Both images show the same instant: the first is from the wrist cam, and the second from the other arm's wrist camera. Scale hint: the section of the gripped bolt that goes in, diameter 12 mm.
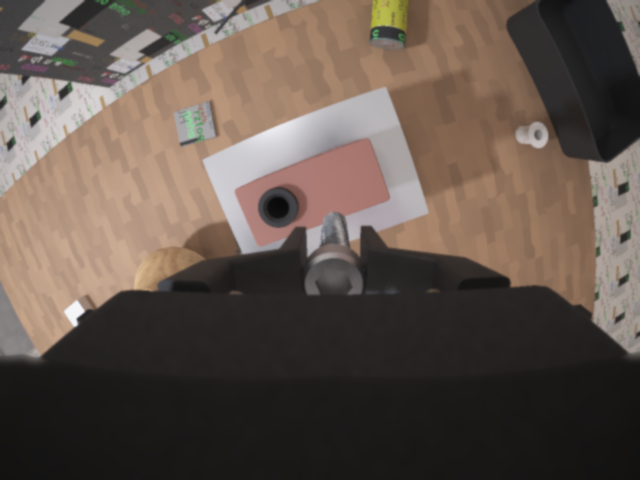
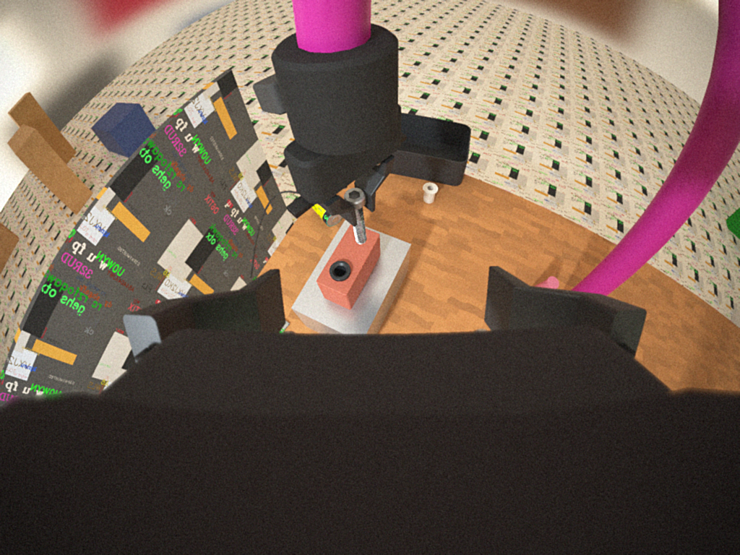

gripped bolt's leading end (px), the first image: (334, 222)
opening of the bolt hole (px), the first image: (277, 208)
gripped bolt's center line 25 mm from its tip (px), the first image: (334, 237)
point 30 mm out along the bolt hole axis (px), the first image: (267, 220)
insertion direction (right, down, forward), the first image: [0.04, -0.28, 0.96]
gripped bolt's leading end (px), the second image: (361, 239)
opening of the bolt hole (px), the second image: (339, 270)
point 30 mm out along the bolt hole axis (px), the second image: (335, 256)
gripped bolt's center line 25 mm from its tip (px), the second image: (359, 226)
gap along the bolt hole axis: 0.0276 m
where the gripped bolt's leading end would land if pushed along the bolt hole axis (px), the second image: (362, 252)
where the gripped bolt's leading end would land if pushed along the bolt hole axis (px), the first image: (334, 211)
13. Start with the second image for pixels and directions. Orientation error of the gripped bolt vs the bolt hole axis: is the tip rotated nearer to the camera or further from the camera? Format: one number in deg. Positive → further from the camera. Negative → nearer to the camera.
0
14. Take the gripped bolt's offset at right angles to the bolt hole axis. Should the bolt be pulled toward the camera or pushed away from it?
pulled
